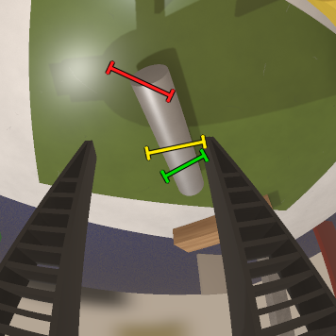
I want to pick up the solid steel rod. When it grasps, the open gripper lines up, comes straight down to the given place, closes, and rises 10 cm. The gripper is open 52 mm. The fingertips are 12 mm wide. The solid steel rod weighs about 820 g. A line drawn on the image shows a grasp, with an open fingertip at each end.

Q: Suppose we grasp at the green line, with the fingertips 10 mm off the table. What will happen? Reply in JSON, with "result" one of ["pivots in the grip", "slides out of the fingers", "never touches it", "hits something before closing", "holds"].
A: {"result": "pivots in the grip"}
